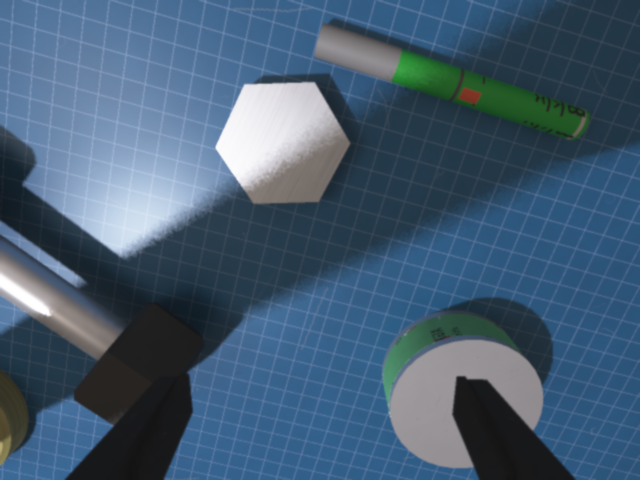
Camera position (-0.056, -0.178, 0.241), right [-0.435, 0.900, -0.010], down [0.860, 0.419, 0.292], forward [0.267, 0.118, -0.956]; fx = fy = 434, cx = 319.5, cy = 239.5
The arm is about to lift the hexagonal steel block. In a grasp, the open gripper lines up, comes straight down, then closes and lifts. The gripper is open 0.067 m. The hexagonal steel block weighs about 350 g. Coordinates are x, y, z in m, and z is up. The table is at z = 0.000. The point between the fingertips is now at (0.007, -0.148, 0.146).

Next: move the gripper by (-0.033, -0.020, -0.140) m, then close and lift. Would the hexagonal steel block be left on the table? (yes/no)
yes
